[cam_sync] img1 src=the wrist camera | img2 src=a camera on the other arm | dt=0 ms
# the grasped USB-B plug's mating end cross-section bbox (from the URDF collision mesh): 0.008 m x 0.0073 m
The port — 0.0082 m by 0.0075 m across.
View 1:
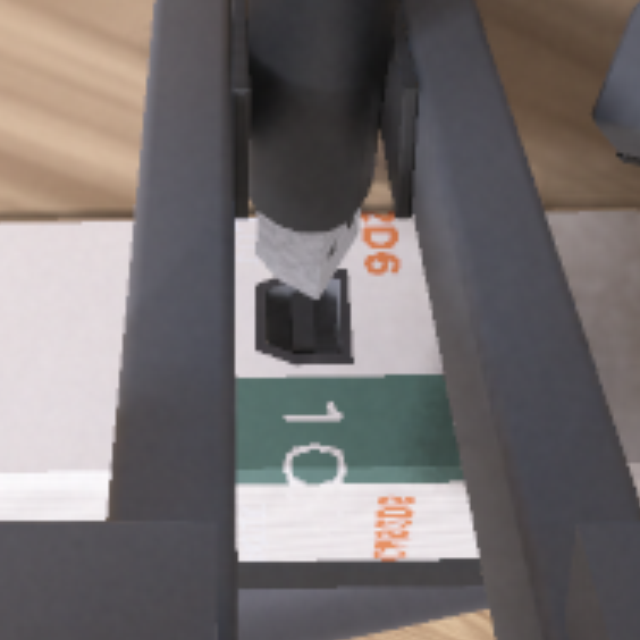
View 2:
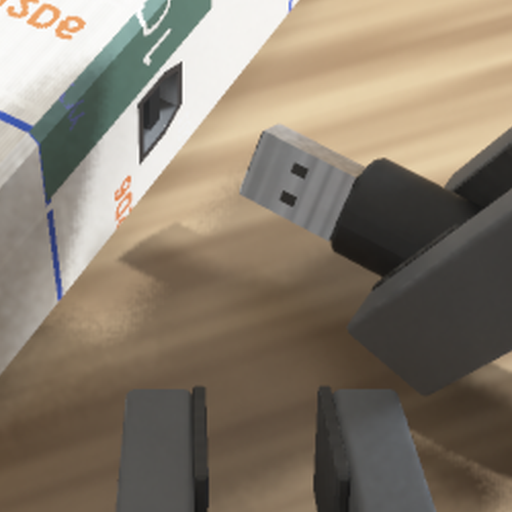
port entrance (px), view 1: [302, 316]
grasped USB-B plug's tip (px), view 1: [303, 250]
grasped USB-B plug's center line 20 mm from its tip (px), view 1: [313, 127]
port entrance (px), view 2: [160, 108]
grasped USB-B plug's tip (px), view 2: [262, 155]
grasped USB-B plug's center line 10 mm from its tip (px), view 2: [339, 194]
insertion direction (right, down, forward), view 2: [-0.86, -0.43, 0.28]
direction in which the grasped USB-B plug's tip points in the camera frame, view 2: [-0.84, -0.48, 0.27]
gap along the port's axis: 13.6 mm
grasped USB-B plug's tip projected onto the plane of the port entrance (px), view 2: [160, 109]
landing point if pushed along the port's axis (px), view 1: [303, 316]
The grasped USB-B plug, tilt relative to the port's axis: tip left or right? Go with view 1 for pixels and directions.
left
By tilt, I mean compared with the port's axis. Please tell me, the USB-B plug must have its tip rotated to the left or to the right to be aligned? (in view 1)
To the right.
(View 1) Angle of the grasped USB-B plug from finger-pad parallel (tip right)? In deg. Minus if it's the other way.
0
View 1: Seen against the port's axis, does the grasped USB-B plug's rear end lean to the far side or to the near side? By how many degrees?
2° to the far side
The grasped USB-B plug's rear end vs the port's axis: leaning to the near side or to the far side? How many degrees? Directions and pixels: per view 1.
2° to the far side
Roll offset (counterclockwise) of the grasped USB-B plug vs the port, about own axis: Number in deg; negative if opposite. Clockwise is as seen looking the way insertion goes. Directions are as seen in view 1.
-31
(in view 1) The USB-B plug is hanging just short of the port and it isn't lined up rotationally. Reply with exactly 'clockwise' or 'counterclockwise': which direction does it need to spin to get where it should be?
counterclockwise
